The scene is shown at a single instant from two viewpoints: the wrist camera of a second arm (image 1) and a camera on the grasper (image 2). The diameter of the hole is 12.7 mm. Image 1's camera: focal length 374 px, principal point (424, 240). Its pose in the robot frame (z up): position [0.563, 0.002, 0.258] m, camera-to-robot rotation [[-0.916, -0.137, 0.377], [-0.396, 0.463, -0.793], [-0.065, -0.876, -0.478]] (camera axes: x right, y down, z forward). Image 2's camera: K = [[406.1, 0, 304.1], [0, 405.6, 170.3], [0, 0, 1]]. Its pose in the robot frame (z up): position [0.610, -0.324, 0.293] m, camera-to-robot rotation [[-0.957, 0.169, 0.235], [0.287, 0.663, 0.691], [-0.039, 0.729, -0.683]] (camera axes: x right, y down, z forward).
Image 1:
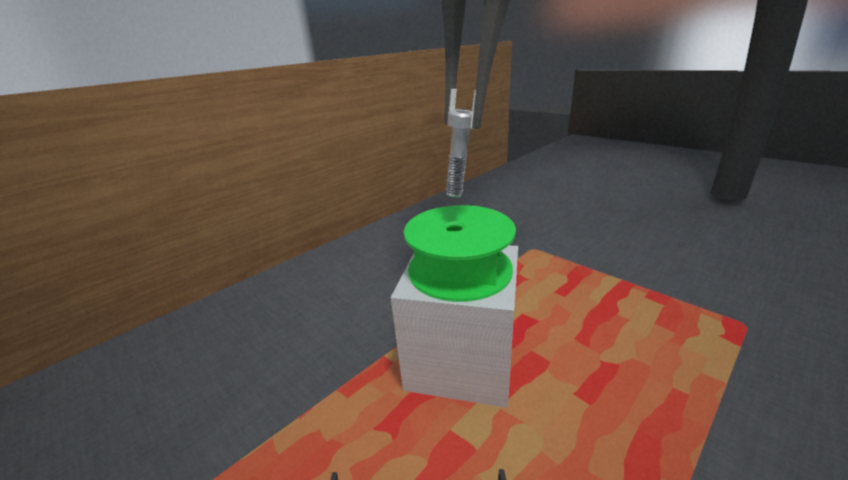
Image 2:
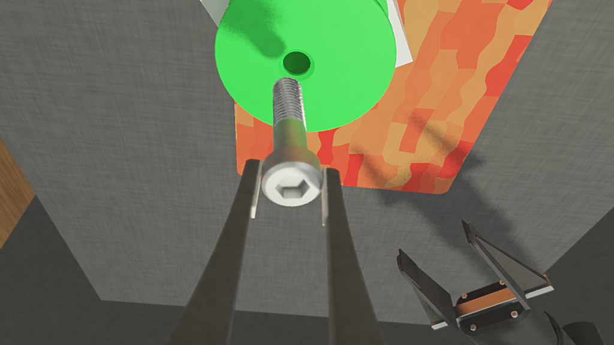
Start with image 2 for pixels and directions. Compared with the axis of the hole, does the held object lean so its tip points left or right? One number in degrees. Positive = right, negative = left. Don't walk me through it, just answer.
-5

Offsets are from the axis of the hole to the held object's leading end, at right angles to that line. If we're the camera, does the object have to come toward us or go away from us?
away from us

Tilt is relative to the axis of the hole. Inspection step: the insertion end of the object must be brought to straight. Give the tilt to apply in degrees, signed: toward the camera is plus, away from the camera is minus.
5°

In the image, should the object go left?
No
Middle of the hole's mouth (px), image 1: (454, 226)
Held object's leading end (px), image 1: (453, 193)
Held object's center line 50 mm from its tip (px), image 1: (461, 122)
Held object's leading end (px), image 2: (287, 89)
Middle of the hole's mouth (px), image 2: (296, 65)
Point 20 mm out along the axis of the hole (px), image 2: (293, 92)
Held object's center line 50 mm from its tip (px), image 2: (291, 172)
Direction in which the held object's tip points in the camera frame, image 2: [-0.06, -0.67, 0.74]
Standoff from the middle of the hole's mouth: 23.7 mm
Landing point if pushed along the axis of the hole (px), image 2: (290, 57)
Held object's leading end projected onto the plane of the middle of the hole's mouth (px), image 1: (454, 223)
